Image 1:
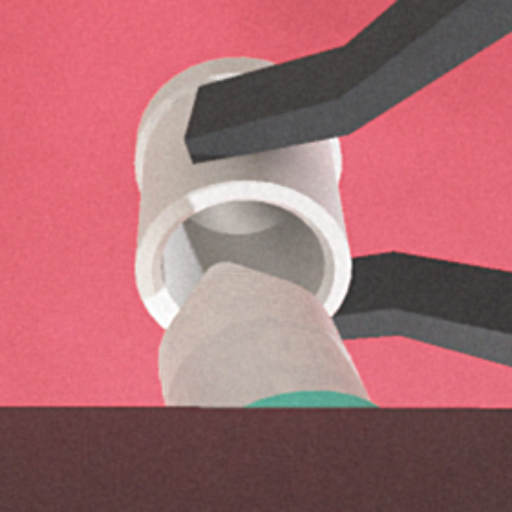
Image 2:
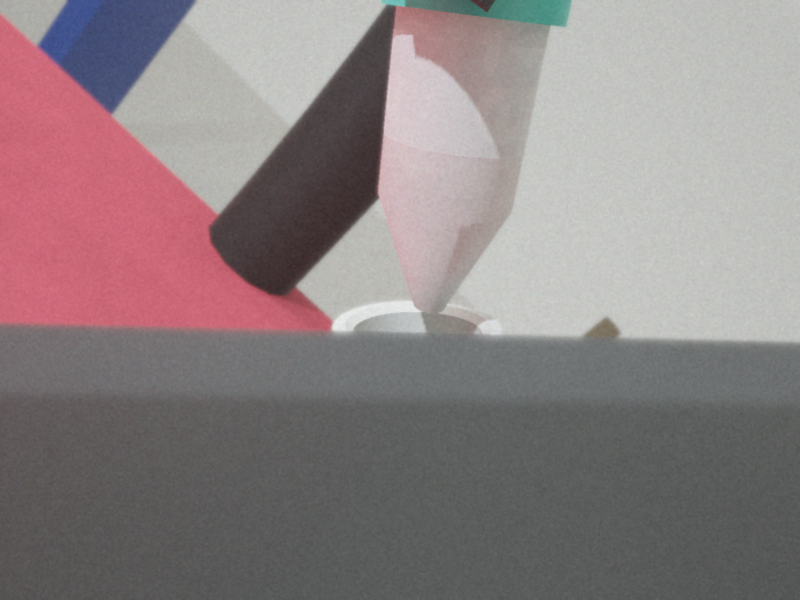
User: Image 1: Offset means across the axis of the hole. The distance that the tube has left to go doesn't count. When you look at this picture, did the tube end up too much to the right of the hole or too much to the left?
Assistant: left
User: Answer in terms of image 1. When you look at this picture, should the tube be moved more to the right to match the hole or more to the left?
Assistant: right
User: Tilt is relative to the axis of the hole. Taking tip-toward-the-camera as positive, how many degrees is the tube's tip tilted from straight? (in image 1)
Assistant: -9 degrees
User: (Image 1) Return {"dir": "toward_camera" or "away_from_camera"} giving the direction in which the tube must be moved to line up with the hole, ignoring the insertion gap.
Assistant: {"dir": "away_from_camera"}
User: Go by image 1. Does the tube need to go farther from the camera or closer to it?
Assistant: Farther from the camera, by 1.4 mm.
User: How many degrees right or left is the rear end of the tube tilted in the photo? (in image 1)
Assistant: 8° right.
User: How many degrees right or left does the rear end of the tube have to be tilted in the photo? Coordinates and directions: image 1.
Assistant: 8° left.
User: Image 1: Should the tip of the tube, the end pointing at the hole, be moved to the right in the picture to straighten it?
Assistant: Yes
